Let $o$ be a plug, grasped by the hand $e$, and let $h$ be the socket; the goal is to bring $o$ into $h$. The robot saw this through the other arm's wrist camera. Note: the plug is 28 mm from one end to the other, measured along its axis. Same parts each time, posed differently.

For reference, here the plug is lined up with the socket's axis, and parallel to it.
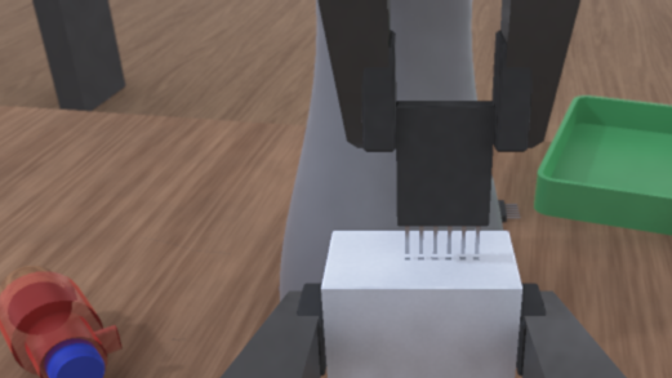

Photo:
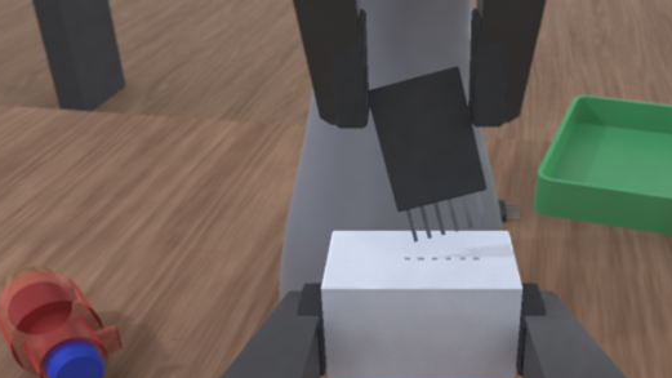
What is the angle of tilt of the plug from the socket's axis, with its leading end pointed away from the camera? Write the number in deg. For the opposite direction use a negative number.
-14
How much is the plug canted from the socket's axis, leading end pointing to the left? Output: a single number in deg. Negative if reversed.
-15
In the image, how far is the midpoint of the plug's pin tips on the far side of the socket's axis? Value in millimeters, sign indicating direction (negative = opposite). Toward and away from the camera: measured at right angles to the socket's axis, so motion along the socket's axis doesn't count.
0.9
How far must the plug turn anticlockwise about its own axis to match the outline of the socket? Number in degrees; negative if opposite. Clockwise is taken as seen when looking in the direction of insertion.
-1
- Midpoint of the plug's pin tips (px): (450, 232)
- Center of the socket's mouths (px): (441, 258)
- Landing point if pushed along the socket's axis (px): (449, 256)
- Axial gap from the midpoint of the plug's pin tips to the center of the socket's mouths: 4.7 mm

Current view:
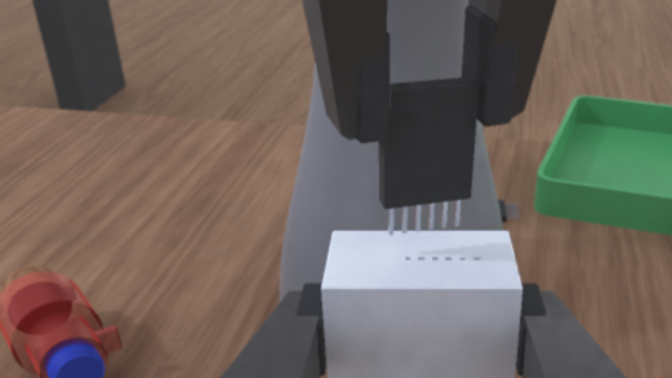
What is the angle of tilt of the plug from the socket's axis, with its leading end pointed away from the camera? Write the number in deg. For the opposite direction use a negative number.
5
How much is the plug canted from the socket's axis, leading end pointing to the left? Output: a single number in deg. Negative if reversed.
1
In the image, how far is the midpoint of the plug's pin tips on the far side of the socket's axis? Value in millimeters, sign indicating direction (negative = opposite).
3.9
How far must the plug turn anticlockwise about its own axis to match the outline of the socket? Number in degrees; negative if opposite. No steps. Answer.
-17
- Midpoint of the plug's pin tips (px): (424, 229)
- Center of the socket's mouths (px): (441, 258)
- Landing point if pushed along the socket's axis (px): (424, 248)
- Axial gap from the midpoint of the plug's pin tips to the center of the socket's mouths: 3.9 mm

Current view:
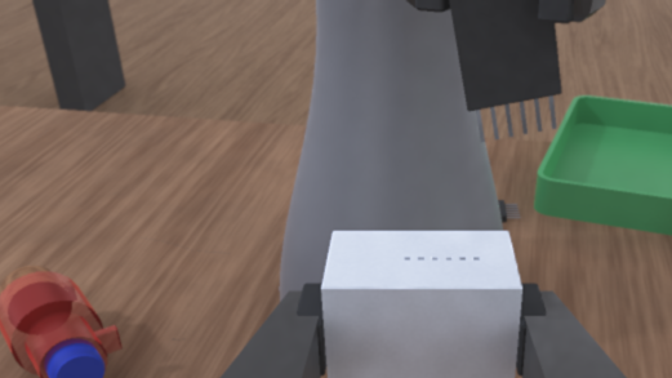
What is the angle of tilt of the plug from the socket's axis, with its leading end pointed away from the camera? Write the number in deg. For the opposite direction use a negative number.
0
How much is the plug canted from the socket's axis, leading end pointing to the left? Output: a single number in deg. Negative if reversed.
-11
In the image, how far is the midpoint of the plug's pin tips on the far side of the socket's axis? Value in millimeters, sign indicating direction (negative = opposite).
8.4
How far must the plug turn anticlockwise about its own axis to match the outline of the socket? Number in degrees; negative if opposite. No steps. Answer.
2
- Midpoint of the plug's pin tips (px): (518, 134)
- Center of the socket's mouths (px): (441, 258)
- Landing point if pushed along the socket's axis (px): (510, 240)
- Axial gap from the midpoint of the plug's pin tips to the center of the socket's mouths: 20.8 mm

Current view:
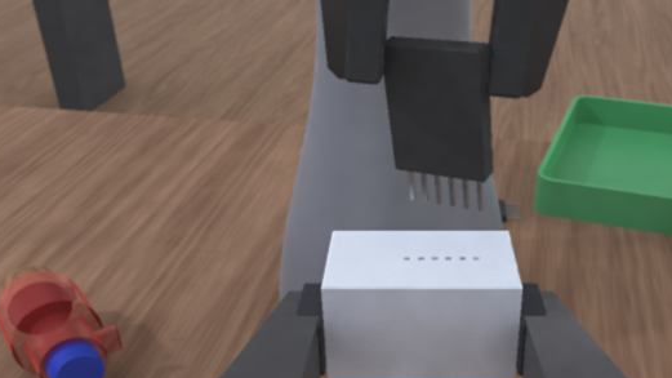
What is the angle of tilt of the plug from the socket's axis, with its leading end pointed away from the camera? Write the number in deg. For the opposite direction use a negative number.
7
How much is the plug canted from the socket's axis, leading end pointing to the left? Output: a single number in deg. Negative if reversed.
-5
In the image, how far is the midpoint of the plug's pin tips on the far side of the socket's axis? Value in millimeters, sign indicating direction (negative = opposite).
-3.8
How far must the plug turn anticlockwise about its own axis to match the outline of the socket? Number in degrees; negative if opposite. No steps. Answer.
27
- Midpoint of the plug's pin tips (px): (446, 204)
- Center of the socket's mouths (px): (441, 258)
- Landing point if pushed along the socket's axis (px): (444, 268)
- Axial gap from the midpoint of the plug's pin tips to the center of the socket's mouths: 12.3 mm
